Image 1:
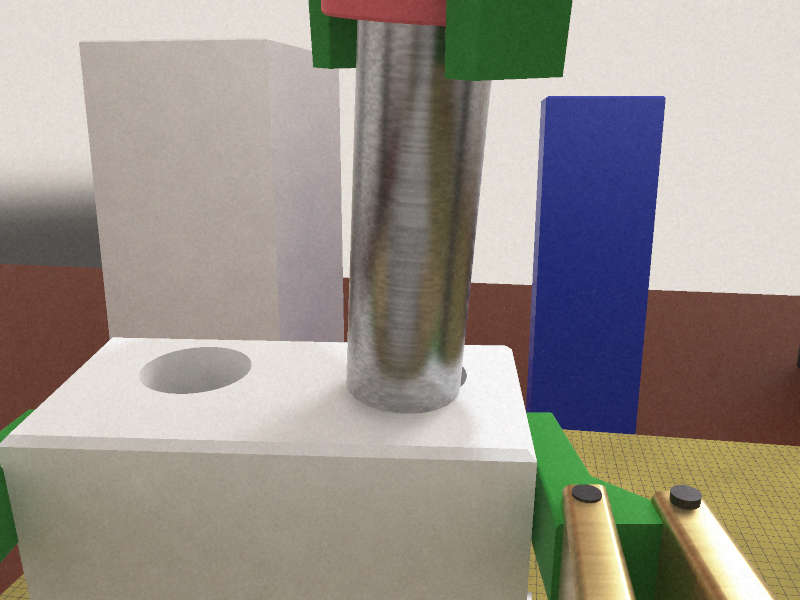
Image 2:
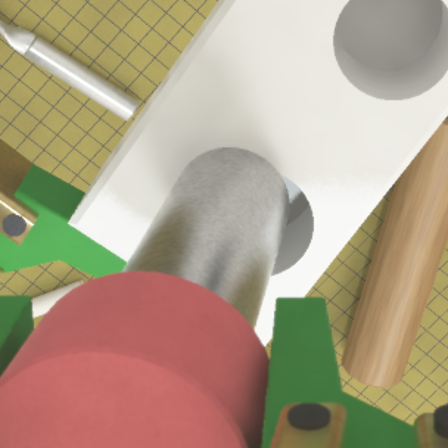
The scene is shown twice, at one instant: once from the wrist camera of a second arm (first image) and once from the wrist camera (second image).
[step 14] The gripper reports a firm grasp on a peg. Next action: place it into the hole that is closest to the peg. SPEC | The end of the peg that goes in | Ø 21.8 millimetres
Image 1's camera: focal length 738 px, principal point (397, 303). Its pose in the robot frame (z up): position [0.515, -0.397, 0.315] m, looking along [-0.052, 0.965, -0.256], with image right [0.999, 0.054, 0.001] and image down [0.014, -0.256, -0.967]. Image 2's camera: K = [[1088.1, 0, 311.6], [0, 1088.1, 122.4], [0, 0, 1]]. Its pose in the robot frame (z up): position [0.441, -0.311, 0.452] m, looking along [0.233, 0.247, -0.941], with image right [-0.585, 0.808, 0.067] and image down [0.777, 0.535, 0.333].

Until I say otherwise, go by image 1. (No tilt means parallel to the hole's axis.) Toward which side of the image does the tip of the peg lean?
Left
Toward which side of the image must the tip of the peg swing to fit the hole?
Right
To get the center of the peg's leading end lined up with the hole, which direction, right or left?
Right
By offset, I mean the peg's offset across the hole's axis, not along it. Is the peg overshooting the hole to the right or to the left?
left
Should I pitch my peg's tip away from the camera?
No.
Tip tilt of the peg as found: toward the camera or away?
As found, the tip is tilted 3° away from the camera.
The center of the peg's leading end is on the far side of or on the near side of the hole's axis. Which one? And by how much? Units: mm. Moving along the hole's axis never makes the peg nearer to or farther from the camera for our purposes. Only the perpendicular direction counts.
Near side, 6 mm
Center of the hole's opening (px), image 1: (411, 373)
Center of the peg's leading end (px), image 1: (403, 382)
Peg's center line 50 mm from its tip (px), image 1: (420, 117)
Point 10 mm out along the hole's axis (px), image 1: (411, 327)
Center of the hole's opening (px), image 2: (255, 224)
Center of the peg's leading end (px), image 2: (231, 202)
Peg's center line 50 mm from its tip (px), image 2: (175, 330)
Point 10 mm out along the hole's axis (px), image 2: (252, 244)
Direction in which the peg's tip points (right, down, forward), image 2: [0.09, -0.30, 0.95]
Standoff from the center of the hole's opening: 1 mm
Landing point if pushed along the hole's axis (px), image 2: (232, 200)
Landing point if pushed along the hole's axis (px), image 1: (403, 387)
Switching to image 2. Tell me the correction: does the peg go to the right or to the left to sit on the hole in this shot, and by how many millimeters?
To the right, 5 millimeters
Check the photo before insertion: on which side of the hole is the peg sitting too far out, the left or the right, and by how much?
The left, 5 mm
